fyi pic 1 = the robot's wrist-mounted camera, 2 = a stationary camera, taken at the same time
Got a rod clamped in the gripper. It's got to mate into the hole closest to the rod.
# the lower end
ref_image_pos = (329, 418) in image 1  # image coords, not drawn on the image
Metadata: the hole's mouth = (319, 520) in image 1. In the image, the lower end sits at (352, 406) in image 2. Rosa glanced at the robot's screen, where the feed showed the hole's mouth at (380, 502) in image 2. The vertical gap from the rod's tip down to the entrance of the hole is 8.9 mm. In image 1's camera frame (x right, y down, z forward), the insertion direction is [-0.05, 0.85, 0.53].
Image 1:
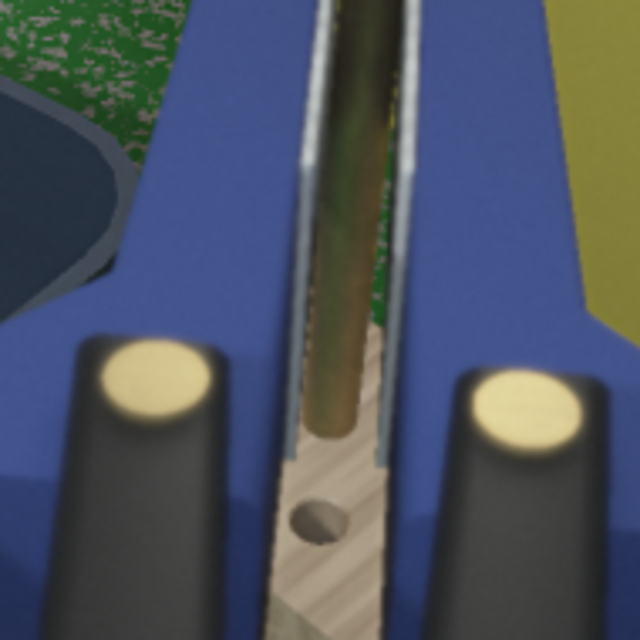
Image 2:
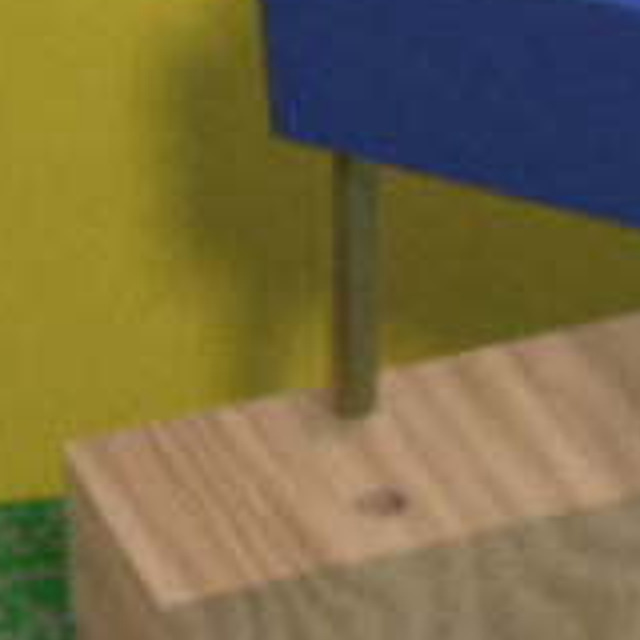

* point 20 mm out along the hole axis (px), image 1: (334, 336)
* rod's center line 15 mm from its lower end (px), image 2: (352, 256)
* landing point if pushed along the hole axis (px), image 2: (356, 494)
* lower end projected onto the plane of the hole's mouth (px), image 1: (323, 497)

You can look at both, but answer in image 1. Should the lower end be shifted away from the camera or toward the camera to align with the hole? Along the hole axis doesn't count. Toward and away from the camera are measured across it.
toward

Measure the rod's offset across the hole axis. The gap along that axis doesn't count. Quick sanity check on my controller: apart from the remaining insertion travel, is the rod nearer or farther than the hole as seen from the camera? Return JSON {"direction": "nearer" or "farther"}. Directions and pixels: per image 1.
{"direction": "farther"}

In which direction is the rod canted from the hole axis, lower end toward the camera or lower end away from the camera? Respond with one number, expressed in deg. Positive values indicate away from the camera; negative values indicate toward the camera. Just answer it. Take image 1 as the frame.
3

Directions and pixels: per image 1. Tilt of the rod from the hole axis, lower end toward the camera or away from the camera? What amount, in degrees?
3 degrees away

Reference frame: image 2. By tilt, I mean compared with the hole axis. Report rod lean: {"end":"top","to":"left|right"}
{"end":"top","to":"right"}

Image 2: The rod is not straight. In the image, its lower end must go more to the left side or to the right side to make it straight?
right
